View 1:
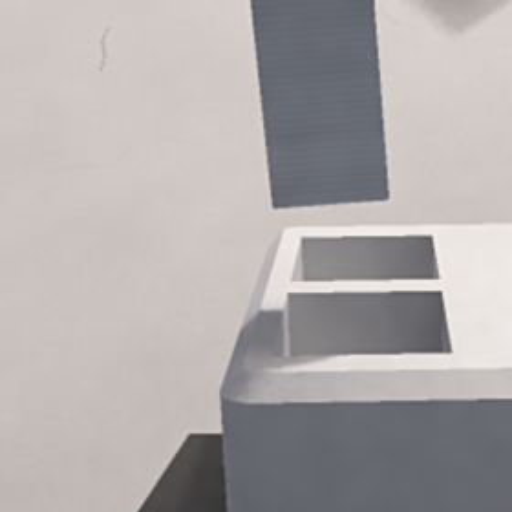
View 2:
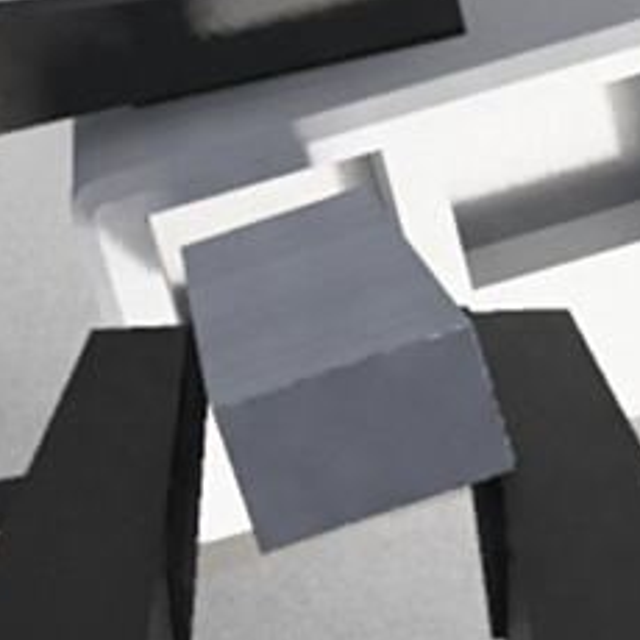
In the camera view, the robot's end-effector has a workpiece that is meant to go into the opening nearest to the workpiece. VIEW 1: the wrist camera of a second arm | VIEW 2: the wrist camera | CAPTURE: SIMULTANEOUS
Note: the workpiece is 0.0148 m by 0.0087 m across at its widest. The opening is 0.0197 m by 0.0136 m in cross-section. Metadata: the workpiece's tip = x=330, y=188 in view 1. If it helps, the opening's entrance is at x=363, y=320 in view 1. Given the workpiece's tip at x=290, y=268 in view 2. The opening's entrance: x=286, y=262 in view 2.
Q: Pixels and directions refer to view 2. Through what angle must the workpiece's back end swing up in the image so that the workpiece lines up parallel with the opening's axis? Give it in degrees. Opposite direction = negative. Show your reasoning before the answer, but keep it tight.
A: Tip at x=290, y=268
30 mm back along its center line: x=330, y=360
If it were straight, that would be at x=333, y=386
The difference has a component of 26.0 px up in the image
At about 15.3 px/mm, that's 26.0 / 15.3 = 1.7 mm
Its back end leans asin(1.7 / 30) = 3° that way, so its tip points down in the image
=> -3
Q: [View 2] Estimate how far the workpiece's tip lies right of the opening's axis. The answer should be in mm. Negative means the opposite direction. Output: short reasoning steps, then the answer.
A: Tip at x=290, y=268, opening at x=286, y=262
Gap along the axis ≈ 10.8 mm
Pushed straight in, it lands at x=277, y=235
Its miss has a component of 8.1 px left
Scale that way ≈ 12.36 px/mm
Offset = 8.1 / 12.36 = 0.7 mm
=> -0.7
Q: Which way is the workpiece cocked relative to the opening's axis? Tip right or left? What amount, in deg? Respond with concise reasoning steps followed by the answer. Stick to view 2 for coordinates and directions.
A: Tip at x=290, y=268
30 mm back along its center line: x=330, y=360
If it were straight, that would be at x=333, y=386
The difference has a component of 3.3 px left
At about 15.92 px/mm, that's 3.3 / 15.92 = 0.2 mm
Its back end leans asin(0.2 / 30) = 0° that way
=> 0°
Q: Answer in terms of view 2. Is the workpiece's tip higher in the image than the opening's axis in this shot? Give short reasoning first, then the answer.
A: Tip at x=290, y=268, opening at x=286, y=262
Gap along the axis ≈ 10.8 mm
Pushed straight in, it lands at x=277, y=235
Its miss has a component of 27.0 px up in the image
Scale that way ≈ 12.08 px/mm
Offset = 27.0 / 12.08 = 2.2 mm
=> yes
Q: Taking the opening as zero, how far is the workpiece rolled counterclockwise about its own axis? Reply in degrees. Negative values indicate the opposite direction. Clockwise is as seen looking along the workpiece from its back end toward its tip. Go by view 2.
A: +2
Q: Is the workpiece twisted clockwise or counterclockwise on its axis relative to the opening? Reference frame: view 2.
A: counterclockwise
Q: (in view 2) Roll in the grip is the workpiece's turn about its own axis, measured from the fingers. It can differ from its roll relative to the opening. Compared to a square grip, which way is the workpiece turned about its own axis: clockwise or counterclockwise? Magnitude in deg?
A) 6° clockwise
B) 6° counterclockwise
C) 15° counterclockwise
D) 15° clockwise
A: C
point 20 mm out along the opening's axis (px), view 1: x=356, y=66
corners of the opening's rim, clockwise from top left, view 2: x=144, y=217, x=381, y=148, x=423, y=306, x=192, y=373
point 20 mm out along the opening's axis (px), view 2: x=310, y=330
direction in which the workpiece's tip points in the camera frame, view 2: [-0.08, -0.26, 0.96]
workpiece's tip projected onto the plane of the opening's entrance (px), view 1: x=335, y=321
